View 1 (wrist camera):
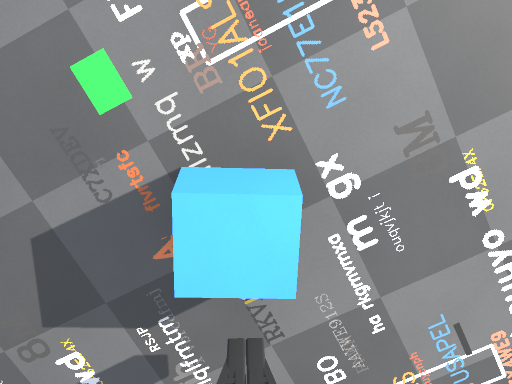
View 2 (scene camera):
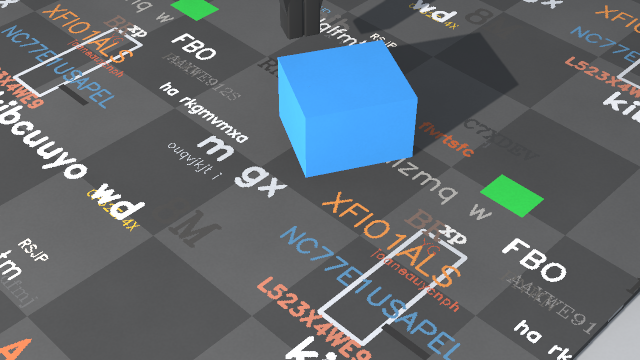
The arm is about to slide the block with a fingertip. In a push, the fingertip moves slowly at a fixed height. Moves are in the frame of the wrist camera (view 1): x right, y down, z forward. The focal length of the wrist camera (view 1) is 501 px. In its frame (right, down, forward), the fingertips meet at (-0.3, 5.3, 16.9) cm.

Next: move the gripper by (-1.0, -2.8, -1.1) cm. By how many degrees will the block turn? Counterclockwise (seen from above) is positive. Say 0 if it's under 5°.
-6

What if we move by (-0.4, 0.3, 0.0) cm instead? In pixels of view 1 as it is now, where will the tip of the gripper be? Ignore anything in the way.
(232, 359)

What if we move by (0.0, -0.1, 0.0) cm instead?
(245, 347)

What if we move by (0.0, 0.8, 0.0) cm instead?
(245, 374)

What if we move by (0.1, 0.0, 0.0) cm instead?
(249, 350)

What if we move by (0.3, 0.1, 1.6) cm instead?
(254, 338)

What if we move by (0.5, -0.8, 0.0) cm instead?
(260, 324)

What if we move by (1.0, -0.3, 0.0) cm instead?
(274, 341)
